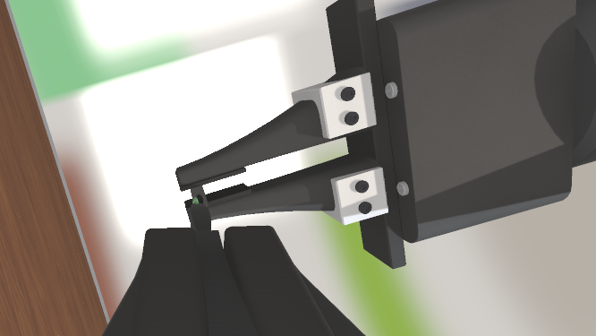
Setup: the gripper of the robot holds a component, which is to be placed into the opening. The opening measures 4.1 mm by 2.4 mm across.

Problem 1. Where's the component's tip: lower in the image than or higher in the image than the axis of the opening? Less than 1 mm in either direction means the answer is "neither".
neither
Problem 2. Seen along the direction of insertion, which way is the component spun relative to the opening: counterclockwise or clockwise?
It's spun clockwise.
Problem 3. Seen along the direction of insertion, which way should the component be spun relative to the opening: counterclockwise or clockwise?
It should be spun counterclockwise.
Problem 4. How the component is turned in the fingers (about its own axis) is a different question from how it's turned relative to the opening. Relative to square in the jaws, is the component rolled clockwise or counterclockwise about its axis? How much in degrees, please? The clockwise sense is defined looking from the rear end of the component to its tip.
0 degrees
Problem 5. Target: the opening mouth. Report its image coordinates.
(199, 199)
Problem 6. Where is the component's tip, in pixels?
(195, 202)
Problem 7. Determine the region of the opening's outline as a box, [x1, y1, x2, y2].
[196, 194, 203, 205]
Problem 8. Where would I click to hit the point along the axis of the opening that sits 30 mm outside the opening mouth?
(206, 223)
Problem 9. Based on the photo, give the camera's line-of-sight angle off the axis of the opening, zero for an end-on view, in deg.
13 degrees
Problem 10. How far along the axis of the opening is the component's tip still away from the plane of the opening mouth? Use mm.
Unclear when looking along the axis: about 3 to 18 mm. A look from the side would settle it.
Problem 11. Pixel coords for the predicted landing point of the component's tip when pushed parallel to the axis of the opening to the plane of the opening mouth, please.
(194, 198)
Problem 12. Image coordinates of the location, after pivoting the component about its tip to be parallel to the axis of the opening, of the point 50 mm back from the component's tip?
(207, 253)
